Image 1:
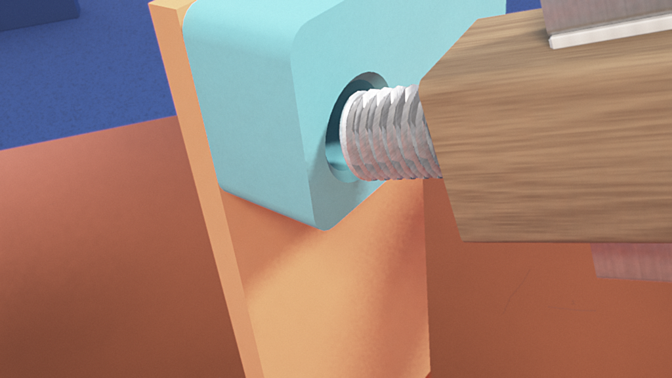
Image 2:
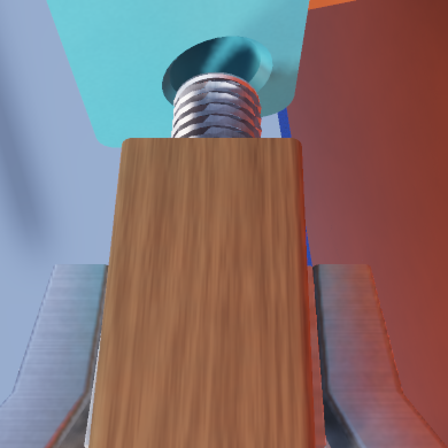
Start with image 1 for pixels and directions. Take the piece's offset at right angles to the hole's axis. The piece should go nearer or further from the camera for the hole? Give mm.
Further, 3.1 mm.
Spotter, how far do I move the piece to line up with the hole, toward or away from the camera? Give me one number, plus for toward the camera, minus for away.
-3.1 mm
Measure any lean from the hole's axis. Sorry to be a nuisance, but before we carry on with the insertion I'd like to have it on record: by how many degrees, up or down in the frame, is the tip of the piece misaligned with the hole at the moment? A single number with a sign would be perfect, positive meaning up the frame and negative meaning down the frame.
-18°
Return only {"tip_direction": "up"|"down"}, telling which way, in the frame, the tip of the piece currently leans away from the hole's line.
{"tip_direction": "down"}
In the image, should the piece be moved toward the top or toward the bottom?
Top
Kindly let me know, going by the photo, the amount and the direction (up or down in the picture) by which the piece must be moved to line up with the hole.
Up, 1.2 mm
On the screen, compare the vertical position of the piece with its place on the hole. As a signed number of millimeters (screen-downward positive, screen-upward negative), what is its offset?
+1.2 mm
